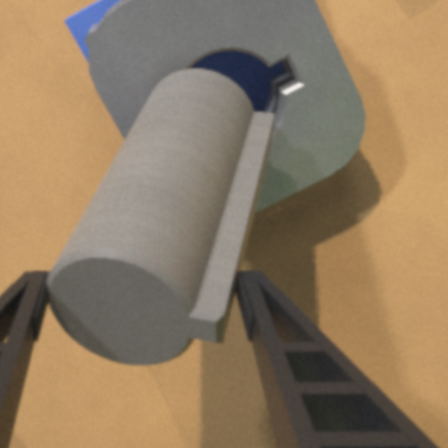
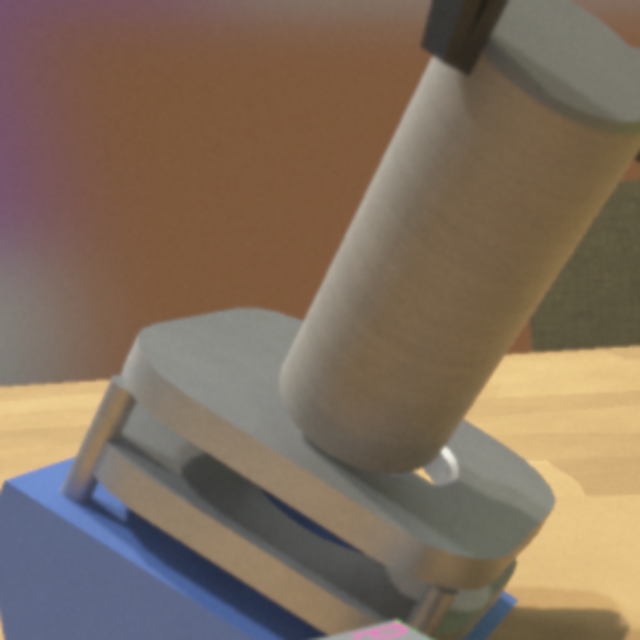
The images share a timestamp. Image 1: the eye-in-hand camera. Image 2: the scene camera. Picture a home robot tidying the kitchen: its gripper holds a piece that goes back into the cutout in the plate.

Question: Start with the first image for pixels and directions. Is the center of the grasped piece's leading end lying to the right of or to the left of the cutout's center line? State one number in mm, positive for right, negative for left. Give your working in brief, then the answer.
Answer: Leading end at [201, 116], cutout at [229, 104]
Gap along the axis ≈ 5.6 mm
Pushed straight in, it lands at [199, 111]
Its miss has a component of 29.2 px left
Scale that way ≈ 3.51 px/mm
Offset = 29.2 / 3.51 = 8.3 mm
So: -8.3
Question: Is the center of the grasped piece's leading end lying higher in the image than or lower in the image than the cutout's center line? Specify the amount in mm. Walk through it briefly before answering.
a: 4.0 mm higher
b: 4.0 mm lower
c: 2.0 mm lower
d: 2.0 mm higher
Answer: Leading end at [201, 116], cutout at [229, 104]
Gap along the axis ≈ 5.6 mm
Pushed straight in, it lands at [199, 111]
Its miss has a component of 6.9 px toward the bottom of the picture
Scale that way ≈ 3.42 px/mm
Offset = 6.9 / 3.42 = 2.0 mm
So: c
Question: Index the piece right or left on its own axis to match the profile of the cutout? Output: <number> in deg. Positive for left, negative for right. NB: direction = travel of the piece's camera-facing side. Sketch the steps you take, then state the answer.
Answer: Across its leading end, its midline runs from [144, 110] to [260, 122]
Matched to the cutout, that would run from [152, 134] to [254, 96]
So it's rolled about 29° right
So: +29
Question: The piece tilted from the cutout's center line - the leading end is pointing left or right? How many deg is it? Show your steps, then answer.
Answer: Leading end at [201, 116]
50 mm back along its center line: [153, 228]
If it were straight, that would be at [220, 174]
The difference has a component of 64.2 px left
At about 4.66 px/mm, that's 64.2 / 4.66 = 13.8 mm
Its tail end leans asin(13.8 / 50) = 16° that way, so its leading end points right
So: right, 16 deg
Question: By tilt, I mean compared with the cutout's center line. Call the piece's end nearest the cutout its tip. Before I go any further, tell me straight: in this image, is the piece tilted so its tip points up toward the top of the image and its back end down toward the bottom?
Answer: Yes
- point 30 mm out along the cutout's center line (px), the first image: [243, 132]
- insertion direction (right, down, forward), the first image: [0.00, -0.27, 0.96]
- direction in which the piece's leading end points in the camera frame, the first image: [0.28, -0.52, 0.81]
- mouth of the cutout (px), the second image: [378, 433]
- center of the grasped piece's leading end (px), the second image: [364, 408]
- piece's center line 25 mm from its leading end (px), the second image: [420, 309]
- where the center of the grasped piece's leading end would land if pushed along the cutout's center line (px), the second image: [350, 434]
